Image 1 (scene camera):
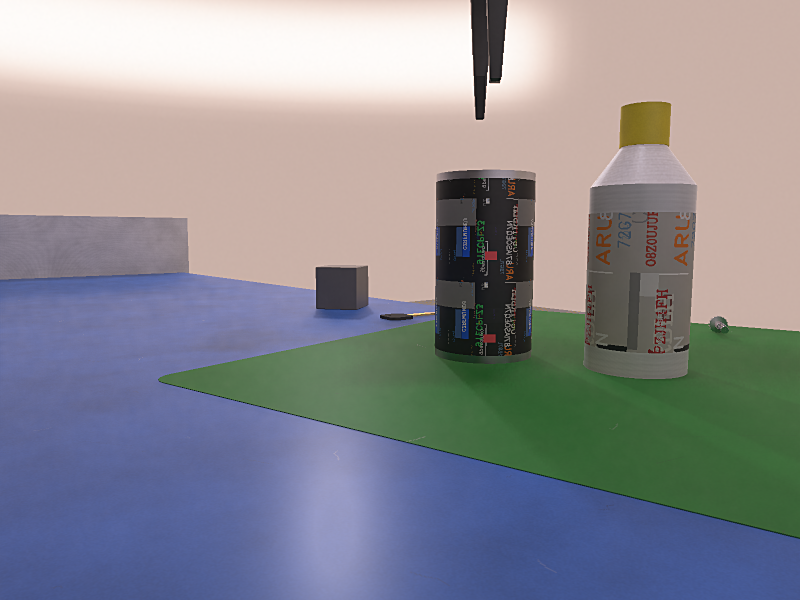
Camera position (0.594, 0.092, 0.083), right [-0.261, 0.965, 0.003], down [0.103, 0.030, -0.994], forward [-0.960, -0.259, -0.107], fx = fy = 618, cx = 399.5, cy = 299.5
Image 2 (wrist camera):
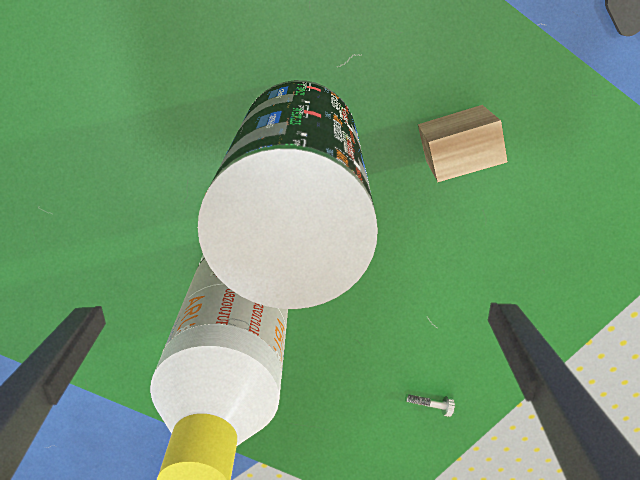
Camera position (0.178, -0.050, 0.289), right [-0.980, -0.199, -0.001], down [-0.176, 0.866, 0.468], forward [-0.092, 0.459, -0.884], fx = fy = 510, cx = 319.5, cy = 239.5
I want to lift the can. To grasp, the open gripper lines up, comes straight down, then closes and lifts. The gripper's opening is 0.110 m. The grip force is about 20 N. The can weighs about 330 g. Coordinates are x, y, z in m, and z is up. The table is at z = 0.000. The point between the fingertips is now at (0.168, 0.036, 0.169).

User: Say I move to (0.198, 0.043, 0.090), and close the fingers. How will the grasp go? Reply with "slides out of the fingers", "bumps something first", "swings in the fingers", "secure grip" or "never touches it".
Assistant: bumps something first

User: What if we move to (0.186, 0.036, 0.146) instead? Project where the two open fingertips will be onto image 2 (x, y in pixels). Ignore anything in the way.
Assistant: (73, 261) and (413, 258)

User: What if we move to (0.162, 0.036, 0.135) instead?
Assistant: (158, 257) and (475, 254)
